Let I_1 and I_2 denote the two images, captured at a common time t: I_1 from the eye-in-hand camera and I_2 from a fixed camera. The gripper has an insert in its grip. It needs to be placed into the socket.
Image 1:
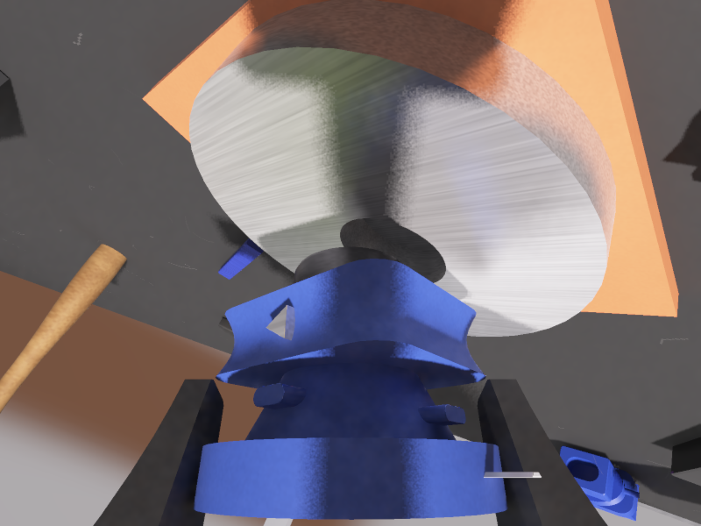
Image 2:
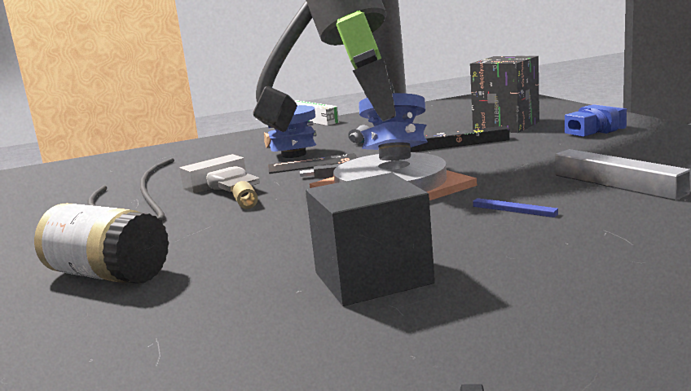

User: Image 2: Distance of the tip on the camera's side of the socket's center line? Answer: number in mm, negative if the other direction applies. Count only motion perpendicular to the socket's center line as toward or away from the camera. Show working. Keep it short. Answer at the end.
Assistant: Image 2: tip at (395, 158), socket at (393, 164)
Image 1: tip at (350, 273), socket at (391, 254)
Let g be the gap along the axis, d the offset away from image 2's camera, and s the offset to the right in image 2
s ≈ 1.4 mm
In image 2 it looks 5.6 mm out along the axis: 0.96 g + 0.26 d = 5.6
In image 1 it looks -7.5 mm across the axis (right is positive): 0.98 d + 0.19 s = -7.5
Solving: g = 8.0 mm, d = -7.9 mm
Final answer: 7.9
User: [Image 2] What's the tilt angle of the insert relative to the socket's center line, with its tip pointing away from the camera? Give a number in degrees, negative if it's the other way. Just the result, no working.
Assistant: -23
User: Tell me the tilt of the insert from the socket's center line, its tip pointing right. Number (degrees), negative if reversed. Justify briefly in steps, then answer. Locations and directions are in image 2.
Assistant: Tip at (395, 158)
30 mm back along its center line: (393, 124)
If it were straight, that would be at (392, 124)
The difference has a component of 0.8 px right
At about 1.16 px/mm, that's 0.8 / 1.16 = 0.7 mm
Its rear end leans asin(0.7 / 30) = 1° that way, so its tip points left
Final answer: -1
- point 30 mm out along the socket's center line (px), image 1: (343, 363)
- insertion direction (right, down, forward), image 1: [0.40, -0.82, 0.42]
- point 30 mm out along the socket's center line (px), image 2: (391, 131)
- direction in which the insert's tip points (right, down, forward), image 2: [0.05, 0.99, -0.10]
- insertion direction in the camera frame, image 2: [0.10, 0.95, 0.30]
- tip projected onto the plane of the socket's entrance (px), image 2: (395, 167)
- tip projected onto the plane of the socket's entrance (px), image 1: (362, 247)
